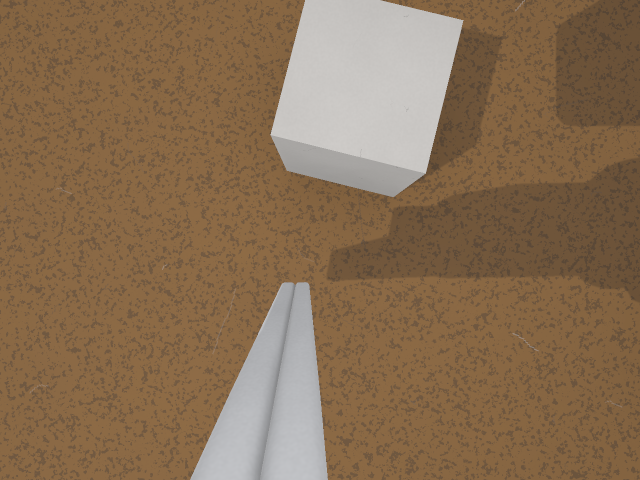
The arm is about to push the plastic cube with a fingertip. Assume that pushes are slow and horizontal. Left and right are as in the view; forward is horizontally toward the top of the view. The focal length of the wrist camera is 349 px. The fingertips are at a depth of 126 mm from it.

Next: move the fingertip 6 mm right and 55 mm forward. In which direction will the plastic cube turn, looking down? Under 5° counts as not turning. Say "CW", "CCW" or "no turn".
CW

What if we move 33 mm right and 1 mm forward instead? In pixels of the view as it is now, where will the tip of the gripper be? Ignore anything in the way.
[386, 291]
